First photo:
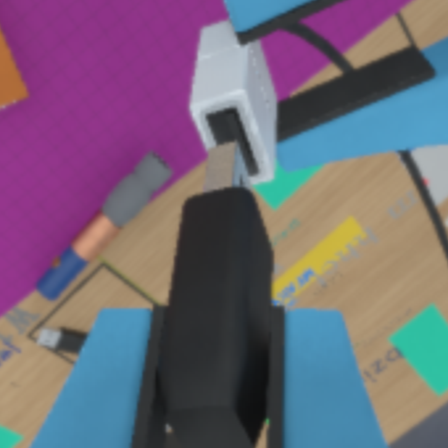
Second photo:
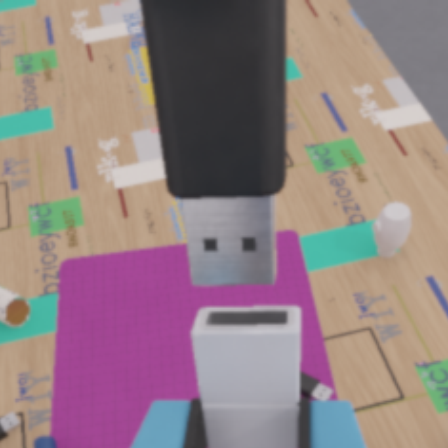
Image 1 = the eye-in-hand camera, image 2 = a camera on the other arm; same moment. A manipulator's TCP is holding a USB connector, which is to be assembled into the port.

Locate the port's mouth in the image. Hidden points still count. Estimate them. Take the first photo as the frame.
(233, 145)
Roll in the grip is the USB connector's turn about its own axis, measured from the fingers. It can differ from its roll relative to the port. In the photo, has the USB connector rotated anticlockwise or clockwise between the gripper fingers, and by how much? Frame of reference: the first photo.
It has rotated 14° anticlockwise between the fingers.
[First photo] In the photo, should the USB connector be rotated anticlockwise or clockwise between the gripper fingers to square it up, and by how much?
It should be rotated 14° clockwise between the fingers.
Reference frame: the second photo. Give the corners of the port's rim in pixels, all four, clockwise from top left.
(209, 311), (287, 310), (287, 324), (204, 326)
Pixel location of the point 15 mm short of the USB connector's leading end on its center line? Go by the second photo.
(226, 162)
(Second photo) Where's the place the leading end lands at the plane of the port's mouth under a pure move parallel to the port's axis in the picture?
(237, 318)
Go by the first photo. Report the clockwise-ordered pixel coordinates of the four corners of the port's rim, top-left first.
(204, 114), (236, 104), (260, 174), (231, 181)
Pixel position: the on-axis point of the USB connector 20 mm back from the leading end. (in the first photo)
(226, 269)
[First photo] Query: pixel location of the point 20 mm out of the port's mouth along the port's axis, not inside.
(226, 231)
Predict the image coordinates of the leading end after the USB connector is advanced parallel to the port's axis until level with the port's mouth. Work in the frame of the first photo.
(236, 153)
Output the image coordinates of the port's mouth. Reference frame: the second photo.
(247, 318)
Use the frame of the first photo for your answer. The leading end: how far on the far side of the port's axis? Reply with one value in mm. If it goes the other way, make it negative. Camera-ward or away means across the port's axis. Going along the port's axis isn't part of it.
1.4
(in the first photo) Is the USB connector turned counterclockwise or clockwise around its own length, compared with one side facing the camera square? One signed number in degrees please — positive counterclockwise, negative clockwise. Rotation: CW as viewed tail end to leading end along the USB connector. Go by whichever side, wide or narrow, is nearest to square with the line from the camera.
21
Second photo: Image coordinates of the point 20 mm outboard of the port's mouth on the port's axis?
(238, 171)
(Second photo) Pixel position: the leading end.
(234, 279)
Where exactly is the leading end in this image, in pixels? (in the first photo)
(234, 177)
